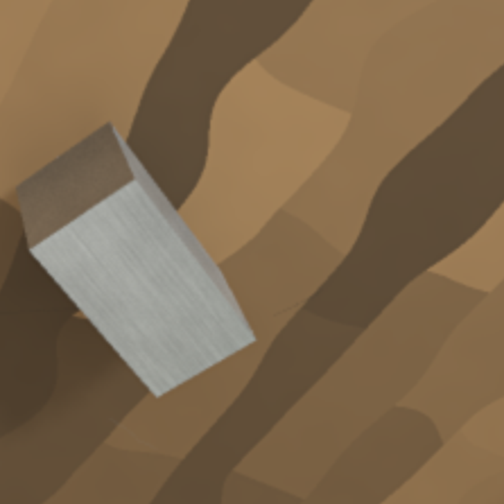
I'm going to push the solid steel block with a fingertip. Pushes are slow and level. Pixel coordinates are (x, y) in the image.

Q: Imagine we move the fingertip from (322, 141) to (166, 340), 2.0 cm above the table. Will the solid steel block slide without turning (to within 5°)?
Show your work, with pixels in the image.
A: In the image, it goes mostly down.
The center of mass is at (133, 261). Projected to the push's height, it's at (135, 267).
The push's line passes right of the center of mass.
Pushing down, right of the center of mass, turns it clockwise.
Answer: No.
